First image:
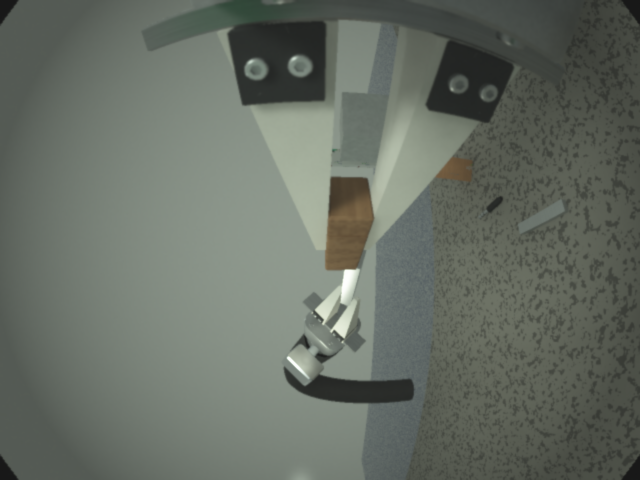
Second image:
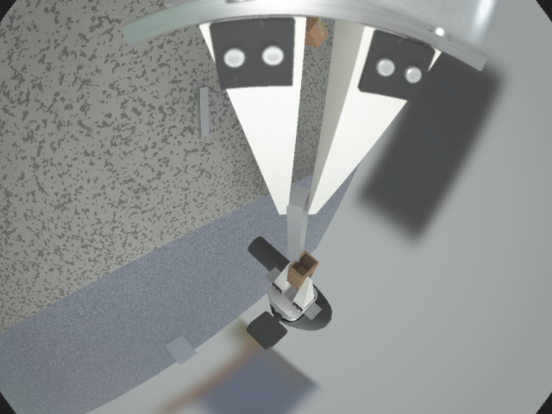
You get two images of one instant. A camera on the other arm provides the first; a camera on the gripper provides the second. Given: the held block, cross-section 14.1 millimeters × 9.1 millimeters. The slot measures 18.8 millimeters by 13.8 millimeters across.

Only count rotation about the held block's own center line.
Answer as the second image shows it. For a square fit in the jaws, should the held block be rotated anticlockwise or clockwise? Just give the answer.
Anticlockwise
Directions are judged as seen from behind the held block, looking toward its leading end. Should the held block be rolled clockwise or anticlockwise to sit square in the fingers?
Anticlockwise
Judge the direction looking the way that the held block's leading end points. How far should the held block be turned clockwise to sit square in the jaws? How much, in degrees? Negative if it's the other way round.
-24
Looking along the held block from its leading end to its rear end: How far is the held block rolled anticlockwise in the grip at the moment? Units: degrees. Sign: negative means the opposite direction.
24
